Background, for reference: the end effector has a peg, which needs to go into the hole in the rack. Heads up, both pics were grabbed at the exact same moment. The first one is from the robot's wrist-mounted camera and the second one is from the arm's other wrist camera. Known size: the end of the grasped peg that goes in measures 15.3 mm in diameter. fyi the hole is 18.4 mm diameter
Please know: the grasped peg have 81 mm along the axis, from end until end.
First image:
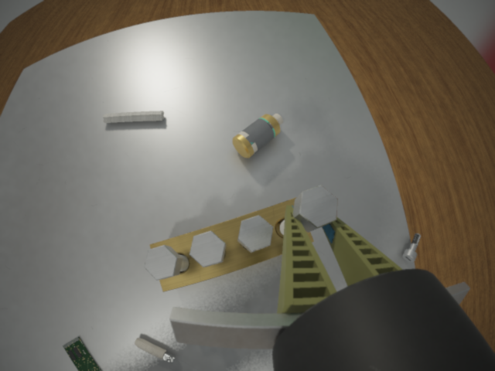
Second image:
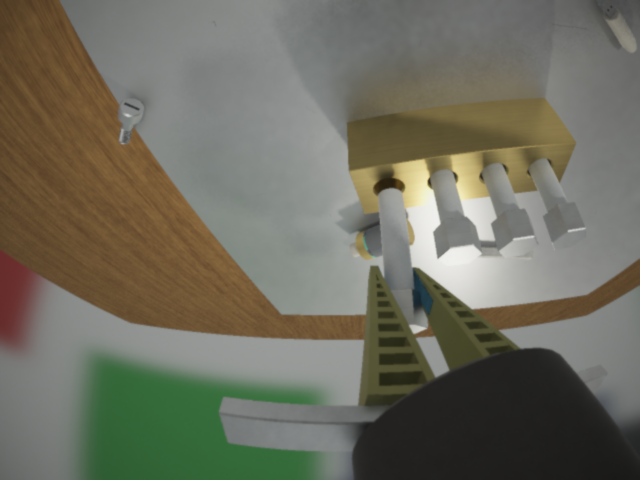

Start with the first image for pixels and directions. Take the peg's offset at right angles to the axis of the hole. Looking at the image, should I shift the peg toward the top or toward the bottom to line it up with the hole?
Shift it toward the top of the image.
